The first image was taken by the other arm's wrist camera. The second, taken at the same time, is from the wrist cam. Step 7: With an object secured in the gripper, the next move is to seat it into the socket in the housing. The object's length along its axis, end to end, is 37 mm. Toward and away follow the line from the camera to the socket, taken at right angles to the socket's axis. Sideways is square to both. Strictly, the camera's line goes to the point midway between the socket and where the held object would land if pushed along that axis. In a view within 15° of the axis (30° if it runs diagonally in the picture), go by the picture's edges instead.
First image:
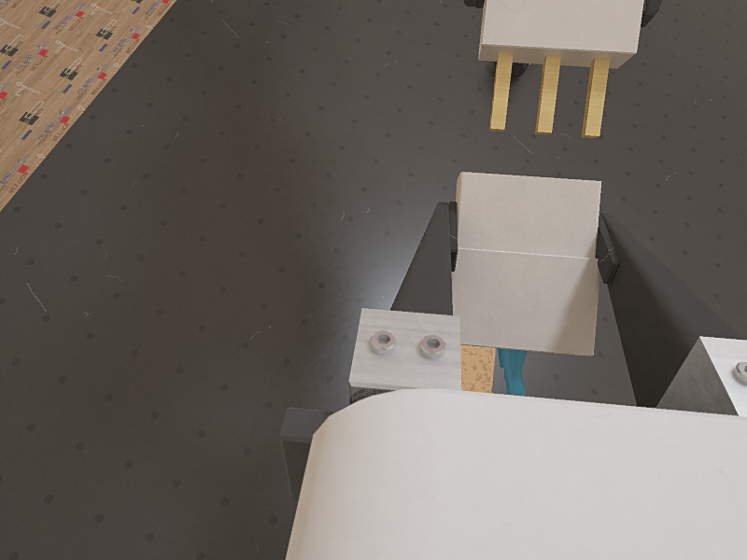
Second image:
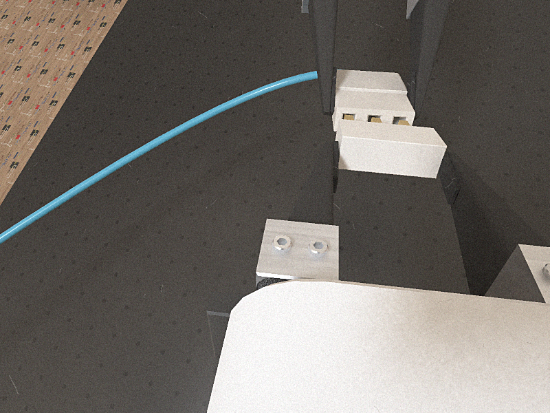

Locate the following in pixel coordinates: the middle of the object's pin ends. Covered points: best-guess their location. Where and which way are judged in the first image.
(543, 133)
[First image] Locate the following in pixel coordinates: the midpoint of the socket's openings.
(526, 180)
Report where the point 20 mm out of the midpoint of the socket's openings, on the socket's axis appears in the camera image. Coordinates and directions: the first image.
(531, 107)
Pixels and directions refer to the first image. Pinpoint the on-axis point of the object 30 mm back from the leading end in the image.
(557, 13)
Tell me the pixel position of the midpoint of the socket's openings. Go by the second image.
(373, 121)
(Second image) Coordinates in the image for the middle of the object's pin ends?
(375, 121)
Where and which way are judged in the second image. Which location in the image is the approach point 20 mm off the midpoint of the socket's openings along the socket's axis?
(380, 143)
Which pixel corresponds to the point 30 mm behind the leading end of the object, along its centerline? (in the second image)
(387, 150)
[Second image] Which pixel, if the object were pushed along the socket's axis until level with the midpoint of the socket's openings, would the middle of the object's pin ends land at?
(371, 110)
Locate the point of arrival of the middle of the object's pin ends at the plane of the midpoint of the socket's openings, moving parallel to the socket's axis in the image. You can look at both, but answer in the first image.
(539, 177)
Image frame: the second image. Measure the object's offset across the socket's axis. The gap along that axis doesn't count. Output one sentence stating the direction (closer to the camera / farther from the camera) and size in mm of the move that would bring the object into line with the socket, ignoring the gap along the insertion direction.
Move it 6.3 mm farther from the camera.
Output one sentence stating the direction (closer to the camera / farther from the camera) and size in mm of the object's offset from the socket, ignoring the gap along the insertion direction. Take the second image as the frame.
The object is 6.3 mm closer to the camera.
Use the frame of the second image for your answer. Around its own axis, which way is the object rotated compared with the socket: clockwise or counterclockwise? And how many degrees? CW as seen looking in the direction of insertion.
clockwise, 2°
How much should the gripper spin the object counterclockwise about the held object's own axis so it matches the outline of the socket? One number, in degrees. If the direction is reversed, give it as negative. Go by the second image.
2
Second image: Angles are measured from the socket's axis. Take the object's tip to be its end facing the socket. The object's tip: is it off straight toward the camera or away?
Away, by 6°.
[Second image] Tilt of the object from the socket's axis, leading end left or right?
left
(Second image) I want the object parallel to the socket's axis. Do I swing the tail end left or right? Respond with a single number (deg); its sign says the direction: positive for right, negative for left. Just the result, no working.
-2
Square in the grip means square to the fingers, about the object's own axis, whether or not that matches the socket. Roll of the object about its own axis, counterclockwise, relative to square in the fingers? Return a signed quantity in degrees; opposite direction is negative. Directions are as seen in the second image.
-2
